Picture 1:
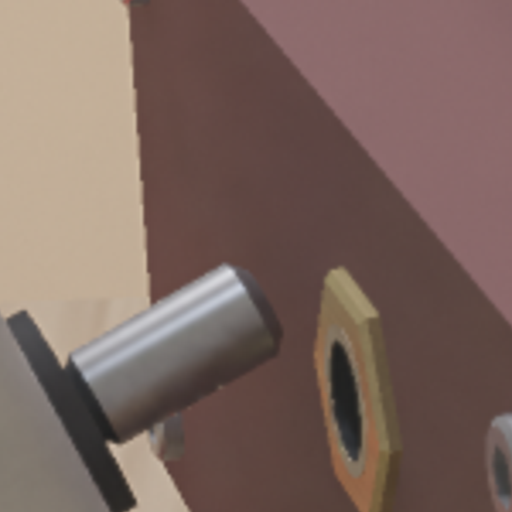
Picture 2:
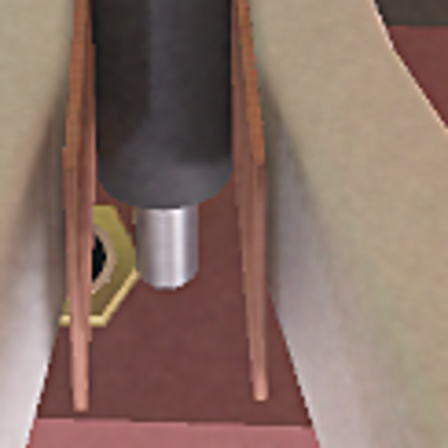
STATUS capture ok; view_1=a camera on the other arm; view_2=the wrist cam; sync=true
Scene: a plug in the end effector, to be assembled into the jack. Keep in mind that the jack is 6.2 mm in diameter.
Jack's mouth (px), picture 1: [346, 400]
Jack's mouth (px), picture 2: [71, 258]
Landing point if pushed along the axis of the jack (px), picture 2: [167, 285]
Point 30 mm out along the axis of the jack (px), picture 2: [66, 54]
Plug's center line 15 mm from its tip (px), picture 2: [164, 127]
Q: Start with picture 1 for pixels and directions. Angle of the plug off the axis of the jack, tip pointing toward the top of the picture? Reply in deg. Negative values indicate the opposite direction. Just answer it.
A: 21.2
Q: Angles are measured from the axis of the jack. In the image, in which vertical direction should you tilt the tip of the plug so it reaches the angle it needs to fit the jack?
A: Down
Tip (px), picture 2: [167, 274]
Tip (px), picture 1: [264, 302]
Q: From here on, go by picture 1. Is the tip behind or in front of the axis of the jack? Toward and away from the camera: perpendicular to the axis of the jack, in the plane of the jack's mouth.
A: Behind
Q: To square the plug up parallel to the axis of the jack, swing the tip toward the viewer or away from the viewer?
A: Away
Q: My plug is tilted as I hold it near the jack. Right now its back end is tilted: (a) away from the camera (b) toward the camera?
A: a
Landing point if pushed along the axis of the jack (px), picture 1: [299, 296]
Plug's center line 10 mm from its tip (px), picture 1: [97, 397]
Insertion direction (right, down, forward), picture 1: [0.97, -0.15, 0.21]
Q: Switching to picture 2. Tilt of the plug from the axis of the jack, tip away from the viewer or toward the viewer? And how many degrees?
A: 22.0 degrees toward
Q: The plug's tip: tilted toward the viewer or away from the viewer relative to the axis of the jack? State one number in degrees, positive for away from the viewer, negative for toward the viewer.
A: -22.0
